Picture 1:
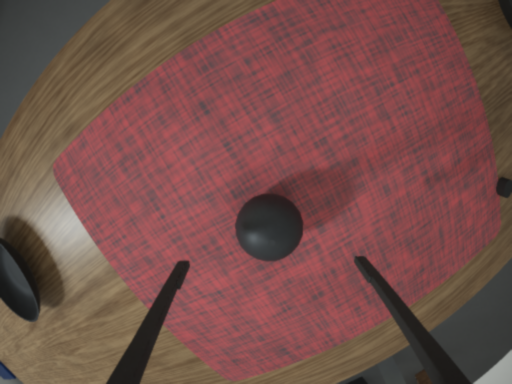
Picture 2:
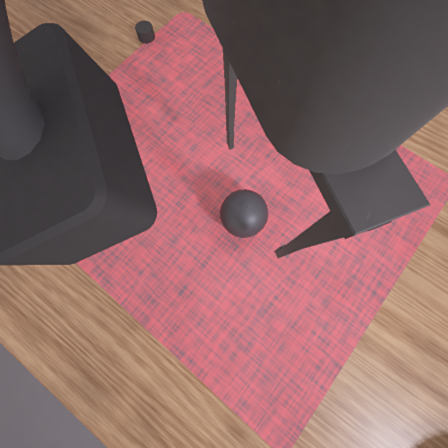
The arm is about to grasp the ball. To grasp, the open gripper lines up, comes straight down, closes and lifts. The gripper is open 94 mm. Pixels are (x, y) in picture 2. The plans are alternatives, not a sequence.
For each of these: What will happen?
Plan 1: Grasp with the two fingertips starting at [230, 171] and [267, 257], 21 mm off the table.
It's held firmly, and lifts cleanly.
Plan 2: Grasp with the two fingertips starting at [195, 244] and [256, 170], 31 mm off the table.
It slips out as the fingers close.
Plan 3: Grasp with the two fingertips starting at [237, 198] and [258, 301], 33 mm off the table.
A finger hits the ball on the way in.
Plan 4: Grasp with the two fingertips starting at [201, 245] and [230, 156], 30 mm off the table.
The fingers miss it, and close on air.
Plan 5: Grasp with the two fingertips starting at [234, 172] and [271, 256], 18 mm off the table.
It's held firmly, and lifts cleanly.
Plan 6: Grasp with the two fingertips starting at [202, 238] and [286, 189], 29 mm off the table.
It's held firmly, and lifts cleanly.
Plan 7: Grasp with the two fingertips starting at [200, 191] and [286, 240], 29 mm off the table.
It's held firmly, and lifts cleanly.
